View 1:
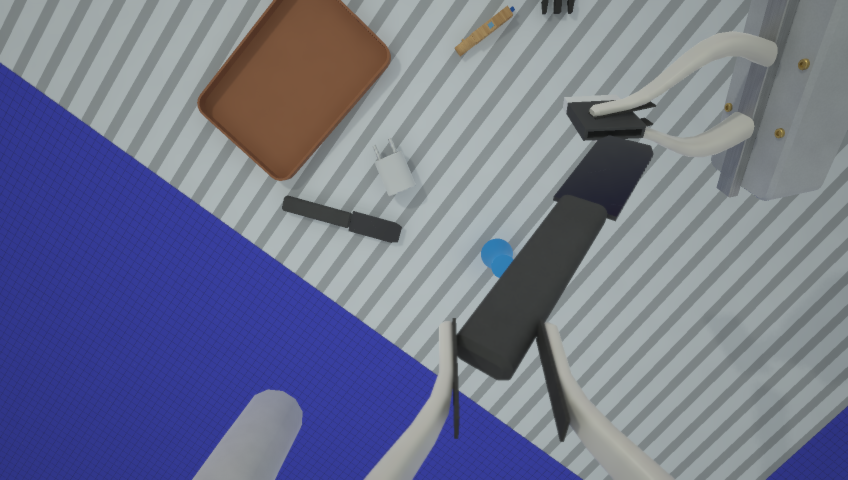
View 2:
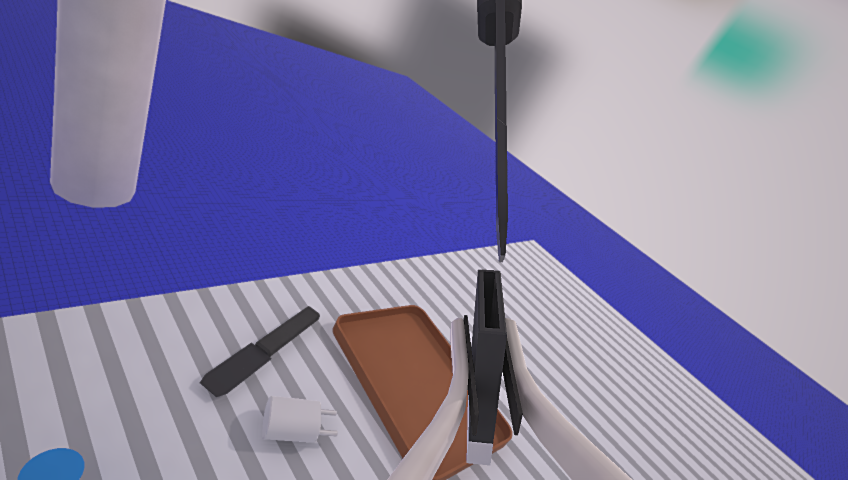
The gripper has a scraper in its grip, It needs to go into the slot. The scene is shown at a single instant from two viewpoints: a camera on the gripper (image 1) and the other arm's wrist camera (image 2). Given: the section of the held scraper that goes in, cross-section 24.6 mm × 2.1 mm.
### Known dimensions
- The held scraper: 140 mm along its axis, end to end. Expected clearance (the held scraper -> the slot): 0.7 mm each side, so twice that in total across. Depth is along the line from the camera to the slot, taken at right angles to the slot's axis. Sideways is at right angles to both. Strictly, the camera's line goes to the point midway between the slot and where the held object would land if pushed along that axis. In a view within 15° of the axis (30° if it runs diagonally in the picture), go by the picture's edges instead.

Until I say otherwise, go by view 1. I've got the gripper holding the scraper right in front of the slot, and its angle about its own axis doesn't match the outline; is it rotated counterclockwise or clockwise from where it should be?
It's rotated 3° clockwise from where it should be.
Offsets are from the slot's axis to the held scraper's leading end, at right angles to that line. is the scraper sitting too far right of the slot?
yes
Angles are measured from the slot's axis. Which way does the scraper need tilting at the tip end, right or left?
Left
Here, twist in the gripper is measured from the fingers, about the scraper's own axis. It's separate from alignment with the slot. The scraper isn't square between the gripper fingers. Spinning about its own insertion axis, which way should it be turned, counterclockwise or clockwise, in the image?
clockwise
